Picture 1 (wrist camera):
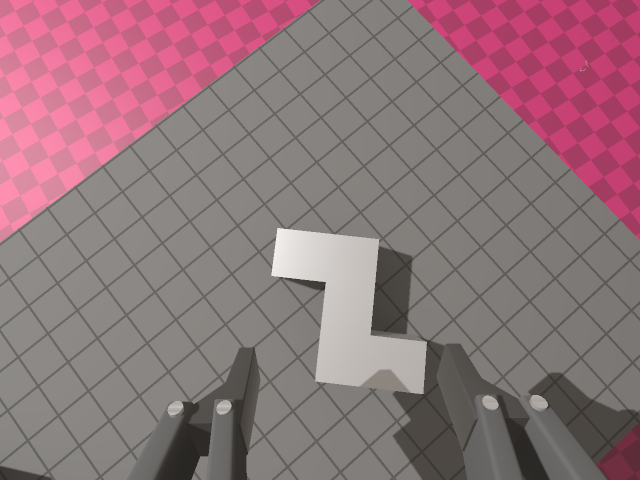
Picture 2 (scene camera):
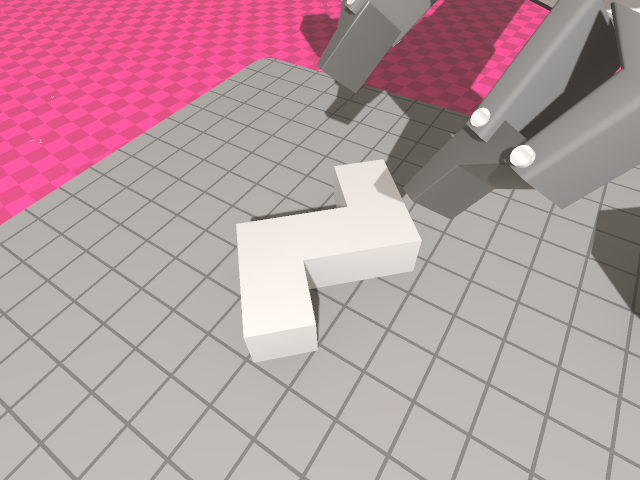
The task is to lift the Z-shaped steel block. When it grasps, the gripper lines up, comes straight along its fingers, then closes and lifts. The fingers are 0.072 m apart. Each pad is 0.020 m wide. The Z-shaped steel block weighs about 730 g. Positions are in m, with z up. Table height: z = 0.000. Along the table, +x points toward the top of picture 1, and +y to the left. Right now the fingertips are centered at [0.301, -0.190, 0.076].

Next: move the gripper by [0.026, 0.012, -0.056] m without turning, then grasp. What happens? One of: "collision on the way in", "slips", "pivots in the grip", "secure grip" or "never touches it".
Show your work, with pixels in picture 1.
Open fingertips: [256, 294] and [382, 292]
Their height above the table: 0.020 m
Way in: clear.
The fingers overlap it by 0.013 m from their tips.
Width at the pads: 0.034 m
Once gripped, the pads press on it head-on.
Weight: about 730 g
Center of mass: [346, 306]
The pads can hold that.
Answer: secure grip
